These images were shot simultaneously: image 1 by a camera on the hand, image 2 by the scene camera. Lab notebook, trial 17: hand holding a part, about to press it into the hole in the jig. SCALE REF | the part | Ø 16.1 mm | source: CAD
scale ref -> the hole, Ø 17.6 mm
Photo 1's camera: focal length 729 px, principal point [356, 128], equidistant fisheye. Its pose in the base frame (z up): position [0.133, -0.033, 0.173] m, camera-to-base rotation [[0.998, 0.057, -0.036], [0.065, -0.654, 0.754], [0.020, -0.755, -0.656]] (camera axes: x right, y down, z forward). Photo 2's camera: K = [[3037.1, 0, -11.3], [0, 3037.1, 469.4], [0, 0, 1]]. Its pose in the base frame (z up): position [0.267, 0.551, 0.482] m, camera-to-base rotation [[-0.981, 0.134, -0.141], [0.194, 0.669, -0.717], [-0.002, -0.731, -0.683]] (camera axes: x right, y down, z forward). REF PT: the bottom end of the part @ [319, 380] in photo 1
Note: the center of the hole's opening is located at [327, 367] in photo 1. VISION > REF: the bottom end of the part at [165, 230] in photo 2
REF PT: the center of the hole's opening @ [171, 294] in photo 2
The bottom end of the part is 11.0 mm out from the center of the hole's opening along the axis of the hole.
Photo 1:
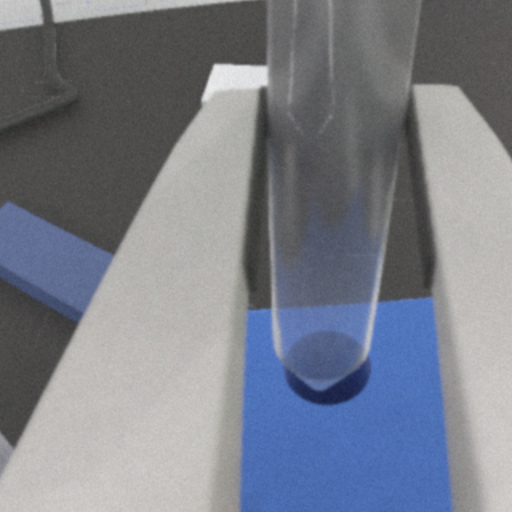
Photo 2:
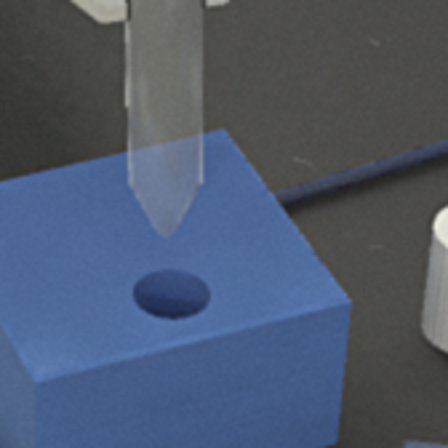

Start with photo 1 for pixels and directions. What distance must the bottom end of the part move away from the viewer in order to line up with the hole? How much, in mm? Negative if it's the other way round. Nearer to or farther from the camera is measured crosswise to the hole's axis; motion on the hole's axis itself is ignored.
9.3

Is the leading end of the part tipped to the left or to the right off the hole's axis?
Left

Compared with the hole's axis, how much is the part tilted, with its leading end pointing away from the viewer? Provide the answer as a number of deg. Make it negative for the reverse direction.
0
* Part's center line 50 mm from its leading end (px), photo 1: [331, 189]
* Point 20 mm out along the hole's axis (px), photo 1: [326, 311]
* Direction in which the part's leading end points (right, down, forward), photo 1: [-0.07, 0.76, 0.65]
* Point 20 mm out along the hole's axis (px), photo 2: [175, 224]
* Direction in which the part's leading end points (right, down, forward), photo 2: [0.05, 0.72, 0.69]
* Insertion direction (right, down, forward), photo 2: [0.00, 0.73, 0.68]
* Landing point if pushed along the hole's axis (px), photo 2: [163, 268]
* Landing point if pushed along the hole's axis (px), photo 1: [320, 407]

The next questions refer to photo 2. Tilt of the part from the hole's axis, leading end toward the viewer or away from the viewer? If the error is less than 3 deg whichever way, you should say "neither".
neither
